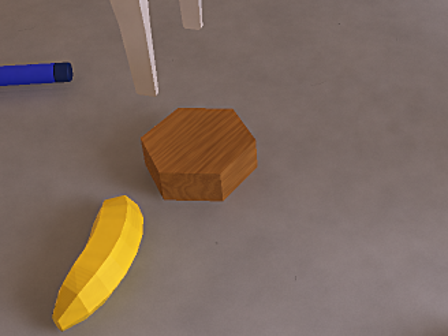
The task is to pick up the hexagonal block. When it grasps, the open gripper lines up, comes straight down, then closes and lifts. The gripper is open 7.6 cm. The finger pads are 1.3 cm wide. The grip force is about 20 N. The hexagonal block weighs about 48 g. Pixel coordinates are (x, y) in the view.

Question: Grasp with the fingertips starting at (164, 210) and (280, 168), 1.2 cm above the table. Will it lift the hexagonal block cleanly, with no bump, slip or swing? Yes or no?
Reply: No
